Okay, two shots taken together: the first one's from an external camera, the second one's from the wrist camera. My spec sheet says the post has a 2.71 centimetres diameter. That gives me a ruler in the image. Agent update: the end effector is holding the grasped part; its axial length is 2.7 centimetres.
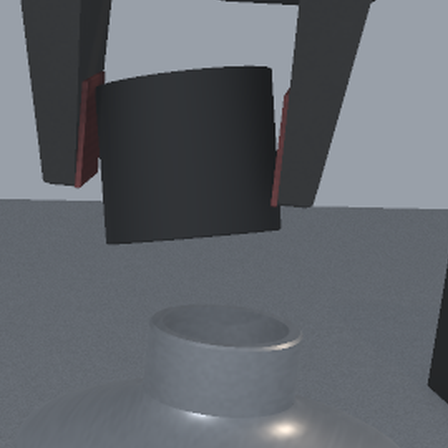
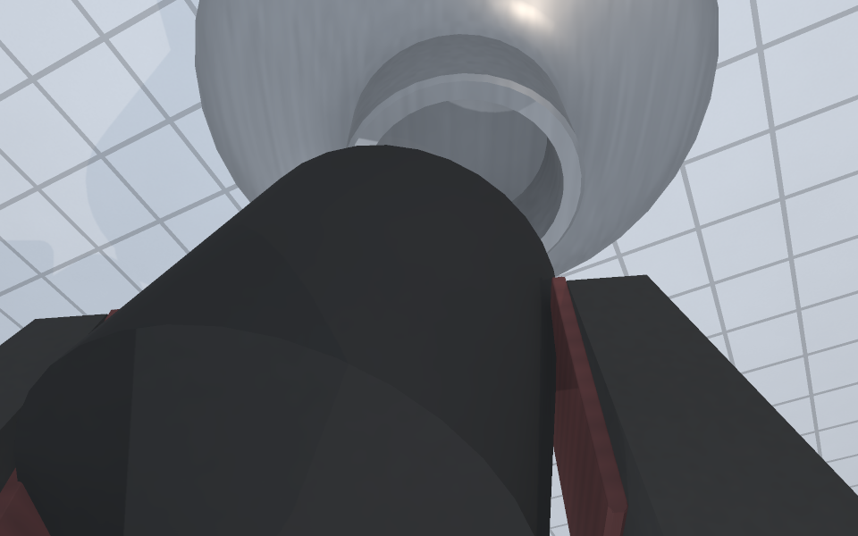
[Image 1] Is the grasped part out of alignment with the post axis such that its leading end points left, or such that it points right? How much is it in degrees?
right, 10 deg

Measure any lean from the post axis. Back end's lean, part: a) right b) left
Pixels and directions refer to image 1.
b

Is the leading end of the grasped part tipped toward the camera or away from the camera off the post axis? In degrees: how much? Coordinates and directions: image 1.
toward, 12 deg

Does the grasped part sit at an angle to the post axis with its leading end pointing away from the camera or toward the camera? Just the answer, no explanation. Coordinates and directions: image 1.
toward
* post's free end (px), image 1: x=225, y=324
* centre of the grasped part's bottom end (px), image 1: x=192, y=237
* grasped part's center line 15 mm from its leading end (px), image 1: x=186, y=151
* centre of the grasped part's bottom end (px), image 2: x=393, y=302
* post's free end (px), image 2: x=462, y=195
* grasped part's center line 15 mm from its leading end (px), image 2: x=340, y=408
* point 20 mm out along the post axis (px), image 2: x=472, y=318
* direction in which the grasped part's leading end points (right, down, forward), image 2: [0.20, -0.46, 0.86]
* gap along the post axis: 15.6 mm
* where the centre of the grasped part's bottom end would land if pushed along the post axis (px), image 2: x=399, y=211
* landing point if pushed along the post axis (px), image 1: x=183, y=322
